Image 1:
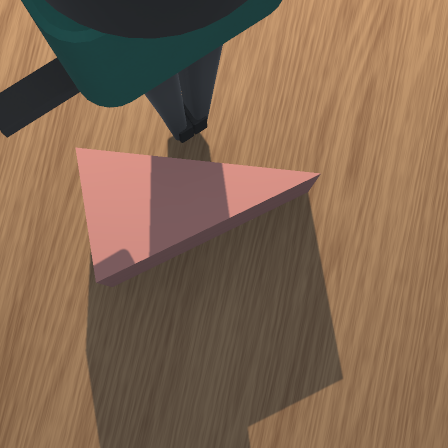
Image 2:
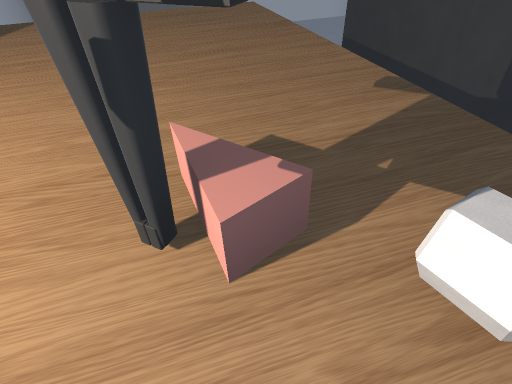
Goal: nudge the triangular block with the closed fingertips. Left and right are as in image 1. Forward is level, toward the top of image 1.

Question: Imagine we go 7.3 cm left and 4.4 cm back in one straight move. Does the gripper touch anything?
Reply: Yes
